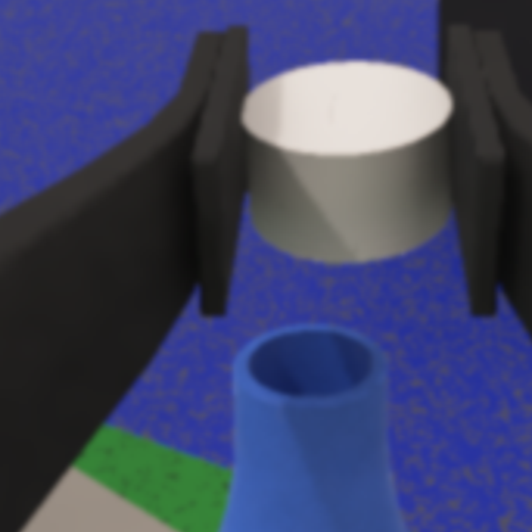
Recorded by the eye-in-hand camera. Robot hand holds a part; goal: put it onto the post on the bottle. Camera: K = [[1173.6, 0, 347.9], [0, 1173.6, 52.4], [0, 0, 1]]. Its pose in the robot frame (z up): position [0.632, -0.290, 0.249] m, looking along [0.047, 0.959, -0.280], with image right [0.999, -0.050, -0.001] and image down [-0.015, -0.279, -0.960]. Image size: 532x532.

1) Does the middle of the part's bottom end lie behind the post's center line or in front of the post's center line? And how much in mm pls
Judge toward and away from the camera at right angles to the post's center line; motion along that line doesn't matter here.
1 mm behind
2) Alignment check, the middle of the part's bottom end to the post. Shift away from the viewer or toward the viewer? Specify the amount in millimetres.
1 mm toward
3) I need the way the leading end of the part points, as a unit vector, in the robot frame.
[0.05, 0.12, -0.99]
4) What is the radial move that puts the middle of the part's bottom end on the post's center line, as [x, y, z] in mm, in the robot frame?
[-4.7, -1.3, 0.0]
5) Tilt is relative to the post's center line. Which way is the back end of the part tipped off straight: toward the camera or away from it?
The back end is tipped toward the camera.
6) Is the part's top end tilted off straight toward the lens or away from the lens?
Toward the lens, 7 degrees.
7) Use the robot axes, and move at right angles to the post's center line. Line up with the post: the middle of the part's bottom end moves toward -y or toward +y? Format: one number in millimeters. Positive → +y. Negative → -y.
-1
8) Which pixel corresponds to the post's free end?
(310, 361)
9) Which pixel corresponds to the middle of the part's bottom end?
(351, 208)
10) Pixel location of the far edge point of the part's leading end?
(348, 160)
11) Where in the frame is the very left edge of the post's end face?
(233, 362)
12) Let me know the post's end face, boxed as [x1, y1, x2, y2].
[233, 323, 387, 405]
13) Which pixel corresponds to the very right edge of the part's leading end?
(451, 203)
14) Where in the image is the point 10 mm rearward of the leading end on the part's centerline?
(347, 127)
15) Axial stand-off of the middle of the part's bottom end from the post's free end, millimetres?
18 mm
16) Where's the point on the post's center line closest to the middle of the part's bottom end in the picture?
(309, 214)
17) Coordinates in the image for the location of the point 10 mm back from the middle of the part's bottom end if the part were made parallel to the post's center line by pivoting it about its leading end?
(351, 123)
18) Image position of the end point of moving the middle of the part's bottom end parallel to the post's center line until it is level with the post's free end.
(351, 354)
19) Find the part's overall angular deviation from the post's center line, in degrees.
7
